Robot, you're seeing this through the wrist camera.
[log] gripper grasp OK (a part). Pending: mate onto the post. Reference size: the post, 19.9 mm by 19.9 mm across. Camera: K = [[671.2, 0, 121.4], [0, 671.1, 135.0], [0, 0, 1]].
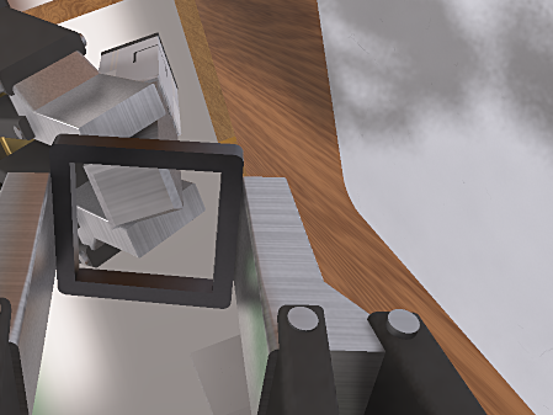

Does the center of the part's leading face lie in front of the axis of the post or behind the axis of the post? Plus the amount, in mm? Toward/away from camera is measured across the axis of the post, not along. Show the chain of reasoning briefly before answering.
Leading end at [146, 217], post at [133, 191]
Gap along the axis ≈ 24.9 mm
Pushed straight on, it lands at [146, 163]
Its miss has a component of 28.9 px toward the viewer
Scale that way ≈ 3.53 px/mm
Offset = 28.9 / 3.53 = 8.2 mm
Answer: In front, 8.2 mm
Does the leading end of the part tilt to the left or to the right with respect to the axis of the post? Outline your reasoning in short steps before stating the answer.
Leading end at [146, 217]
10 mm back along its center line: [140, 245]
If it were straight, that would be at [145, 244]
The difference has a component of 4.9 px to the left
At about 5.03 px/mm, that's 4.9 / 5.03 = 1.0 mm
Its rear end leans asin(1.0 / 10) = 6° that way, so its leading end points to the right
Answer: Right
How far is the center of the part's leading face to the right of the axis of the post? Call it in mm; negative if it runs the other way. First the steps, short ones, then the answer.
Leading end at [146, 217], post at [133, 191]
Gap along the axis ≈ 24.9 mm
Pushed straight on, it lands at [146, 163]
Its miss has a component of 12.1 px to the right
Scale that way ≈ 4.02 px/mm
Offset = 12.1 / 4.02 = 3.0 mm
Answer: 3.0
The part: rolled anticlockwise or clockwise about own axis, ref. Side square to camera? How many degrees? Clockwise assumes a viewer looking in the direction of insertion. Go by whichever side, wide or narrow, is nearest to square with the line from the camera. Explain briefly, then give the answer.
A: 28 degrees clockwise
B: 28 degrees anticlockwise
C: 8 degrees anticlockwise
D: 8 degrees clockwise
Across its leading end, its midline runs from [58, 210] to [236, 224]
Square to the camera, that would run from [58, 200] to [234, 234]
So it's rolled about 8° anticlockwise
Answer: C
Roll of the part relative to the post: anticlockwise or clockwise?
Clockwise
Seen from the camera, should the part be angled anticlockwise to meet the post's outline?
Yes
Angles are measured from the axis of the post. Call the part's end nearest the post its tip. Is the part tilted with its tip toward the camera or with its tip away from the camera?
It's tilted 2° with its tip toward the camera.
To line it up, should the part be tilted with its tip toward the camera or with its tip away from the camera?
Tilt it 2° with its tip away from the camera.
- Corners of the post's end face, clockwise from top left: [92, 174], [153, 155], [174, 208], [115, 225]
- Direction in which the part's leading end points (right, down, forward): [0.14, -0.46, 0.88]
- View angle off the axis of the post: 30 degrees
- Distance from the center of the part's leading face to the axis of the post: 8.7 mm
